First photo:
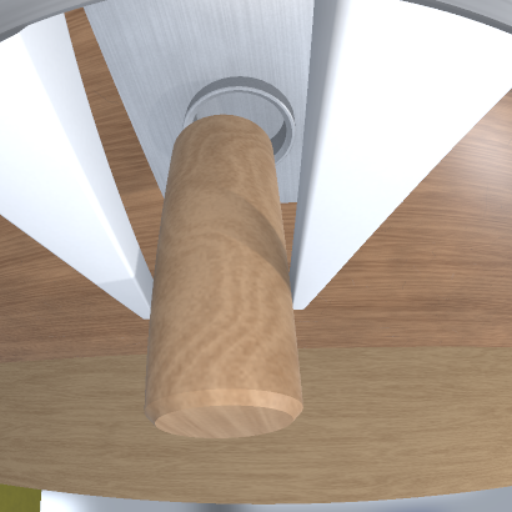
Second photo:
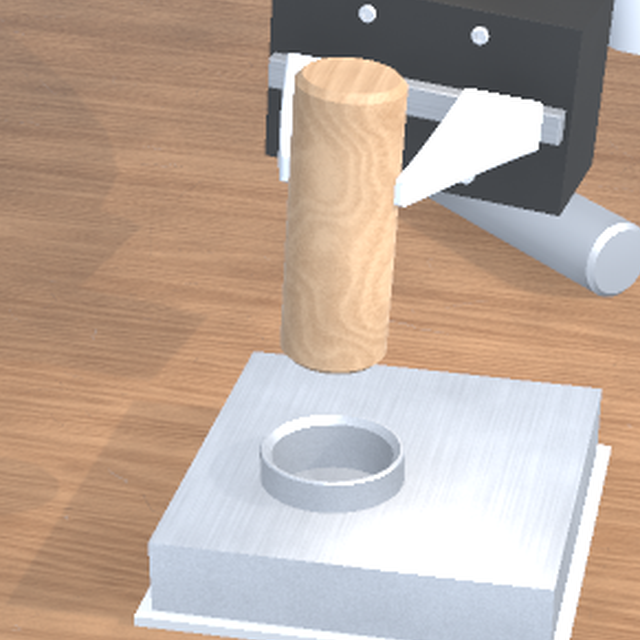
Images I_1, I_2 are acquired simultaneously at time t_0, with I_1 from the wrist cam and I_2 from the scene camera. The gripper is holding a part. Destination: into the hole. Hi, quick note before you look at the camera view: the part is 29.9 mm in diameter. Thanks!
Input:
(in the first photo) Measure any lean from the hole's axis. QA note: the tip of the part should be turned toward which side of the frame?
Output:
Right

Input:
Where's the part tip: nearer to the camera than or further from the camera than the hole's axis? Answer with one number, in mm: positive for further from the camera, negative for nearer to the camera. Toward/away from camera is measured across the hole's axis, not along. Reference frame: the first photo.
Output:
-9

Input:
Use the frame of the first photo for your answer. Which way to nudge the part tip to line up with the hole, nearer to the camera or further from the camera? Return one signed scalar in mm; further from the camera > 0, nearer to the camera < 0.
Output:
9
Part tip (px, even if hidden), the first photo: (222, 152)
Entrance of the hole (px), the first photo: (238, 135)
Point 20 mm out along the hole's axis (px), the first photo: (235, 166)
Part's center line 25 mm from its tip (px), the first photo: (221, 206)
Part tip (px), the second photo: (332, 352)
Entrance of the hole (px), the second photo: (332, 447)
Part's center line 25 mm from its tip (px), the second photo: (338, 271)
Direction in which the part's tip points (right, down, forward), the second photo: [-0.10, 0.83, 0.55]
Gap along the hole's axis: 25 mm
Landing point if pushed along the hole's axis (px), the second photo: (332, 430)
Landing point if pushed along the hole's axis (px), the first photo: (228, 113)

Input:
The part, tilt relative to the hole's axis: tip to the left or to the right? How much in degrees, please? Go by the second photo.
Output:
Left, 3.4°

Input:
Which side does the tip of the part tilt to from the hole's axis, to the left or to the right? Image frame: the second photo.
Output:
Left
